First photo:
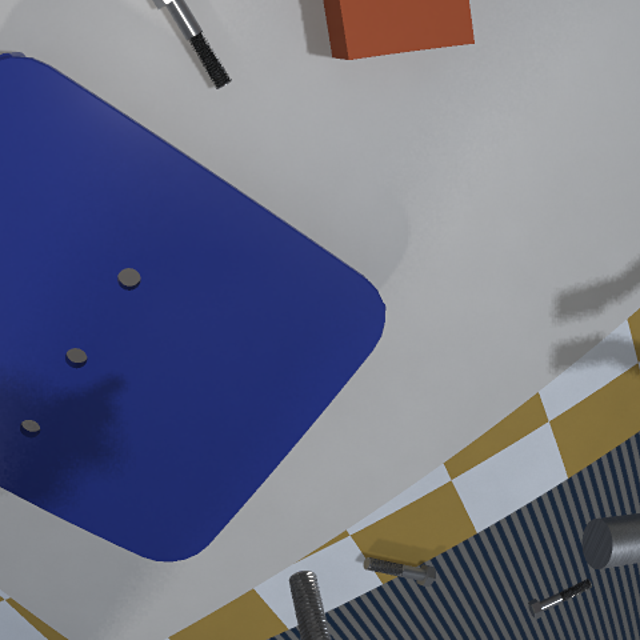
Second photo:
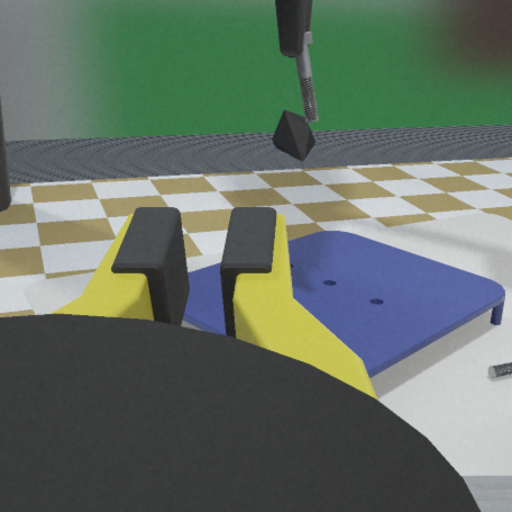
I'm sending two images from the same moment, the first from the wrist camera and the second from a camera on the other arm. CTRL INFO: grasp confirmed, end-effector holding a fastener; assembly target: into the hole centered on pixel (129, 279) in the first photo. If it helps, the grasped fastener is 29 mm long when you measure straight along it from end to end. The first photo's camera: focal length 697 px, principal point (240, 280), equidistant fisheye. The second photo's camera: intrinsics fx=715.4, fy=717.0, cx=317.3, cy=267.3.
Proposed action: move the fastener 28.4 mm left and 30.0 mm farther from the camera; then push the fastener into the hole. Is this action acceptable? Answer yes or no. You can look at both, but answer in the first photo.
No. That move goes the wrong way. Tilt the fastener's rear end 11° closer to the camera, pivoting on its tip. Shift the fastener 28.4 mm left and 30.0 mm closer to the camera. Then slide it straight in.
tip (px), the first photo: (302, 577)
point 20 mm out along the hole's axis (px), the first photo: (125, 308)
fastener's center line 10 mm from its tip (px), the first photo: (312, 625)
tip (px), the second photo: (312, 121)
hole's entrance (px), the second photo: (376, 301)
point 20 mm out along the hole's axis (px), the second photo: (380, 257)
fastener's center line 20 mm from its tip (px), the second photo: (303, 62)
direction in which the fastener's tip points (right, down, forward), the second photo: [0.15, 0.92, 0.36]
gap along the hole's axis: 80.1 mm
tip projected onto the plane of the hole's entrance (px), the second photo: (302, 327)
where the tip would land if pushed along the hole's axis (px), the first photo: (247, 371)
